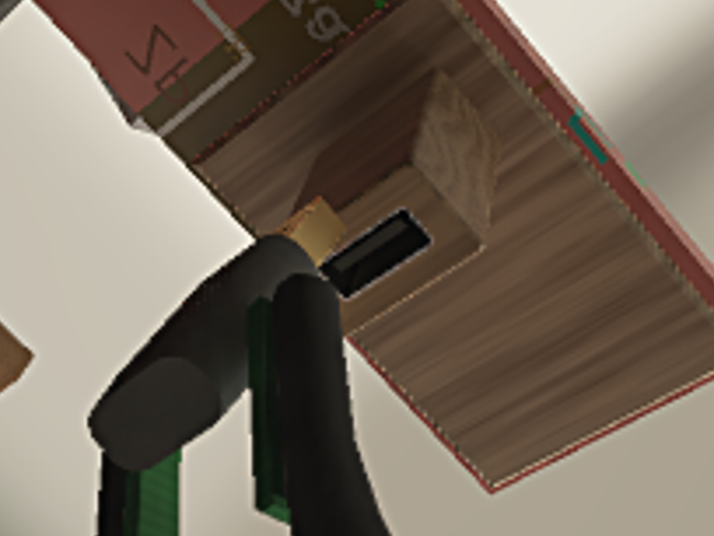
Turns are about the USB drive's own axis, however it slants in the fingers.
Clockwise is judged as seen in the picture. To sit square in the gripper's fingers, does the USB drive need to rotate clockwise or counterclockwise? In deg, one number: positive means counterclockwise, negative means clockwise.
5
